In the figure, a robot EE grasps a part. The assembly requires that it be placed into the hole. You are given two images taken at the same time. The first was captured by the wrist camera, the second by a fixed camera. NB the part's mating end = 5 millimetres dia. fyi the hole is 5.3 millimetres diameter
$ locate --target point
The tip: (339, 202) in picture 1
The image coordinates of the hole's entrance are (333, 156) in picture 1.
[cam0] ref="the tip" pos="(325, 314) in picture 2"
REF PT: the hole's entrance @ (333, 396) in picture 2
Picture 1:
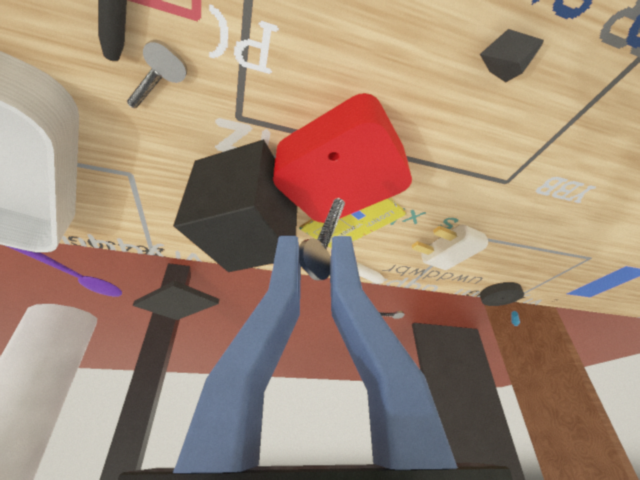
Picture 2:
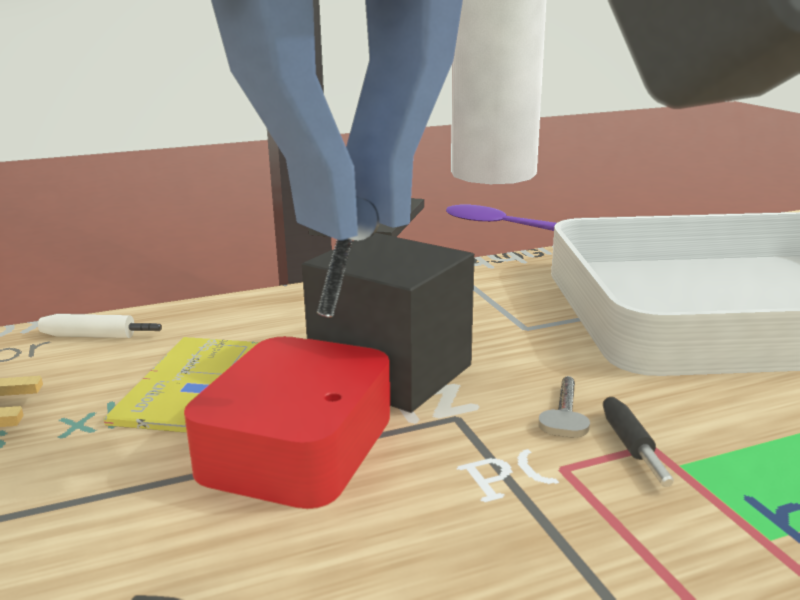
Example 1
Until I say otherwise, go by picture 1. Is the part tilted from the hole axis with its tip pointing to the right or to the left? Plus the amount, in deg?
right, 20°

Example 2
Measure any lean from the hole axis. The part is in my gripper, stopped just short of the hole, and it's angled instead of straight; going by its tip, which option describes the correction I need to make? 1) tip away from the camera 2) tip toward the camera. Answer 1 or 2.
2

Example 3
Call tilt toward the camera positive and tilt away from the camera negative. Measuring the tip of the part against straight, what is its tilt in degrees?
-3°
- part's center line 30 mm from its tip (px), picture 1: (315, 259)
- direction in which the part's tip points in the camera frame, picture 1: [0.33, -0.77, 0.56]
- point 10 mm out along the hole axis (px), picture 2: (331, 368)
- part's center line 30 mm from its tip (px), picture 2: (350, 216)
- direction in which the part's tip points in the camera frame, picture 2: [-0.27, 0.94, 0.19]
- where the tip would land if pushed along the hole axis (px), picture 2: (329, 398)
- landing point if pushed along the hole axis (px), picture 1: (336, 156)
